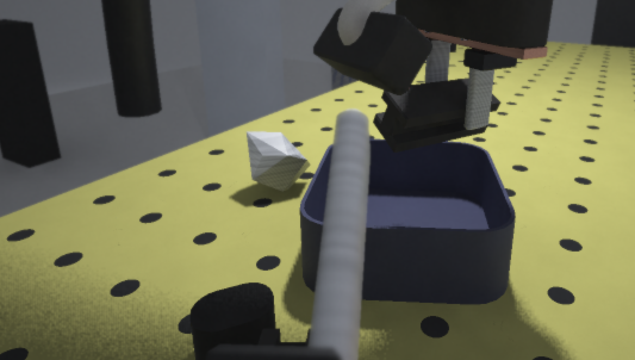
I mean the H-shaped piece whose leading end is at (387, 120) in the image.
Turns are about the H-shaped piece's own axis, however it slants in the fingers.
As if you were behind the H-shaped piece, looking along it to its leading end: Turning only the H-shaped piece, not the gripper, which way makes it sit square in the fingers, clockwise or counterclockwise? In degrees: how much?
clockwise, 24.8 degrees
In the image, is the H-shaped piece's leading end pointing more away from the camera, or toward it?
toward
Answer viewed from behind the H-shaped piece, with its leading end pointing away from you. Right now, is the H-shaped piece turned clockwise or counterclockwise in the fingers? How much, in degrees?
counterclockwise, 24.8 degrees
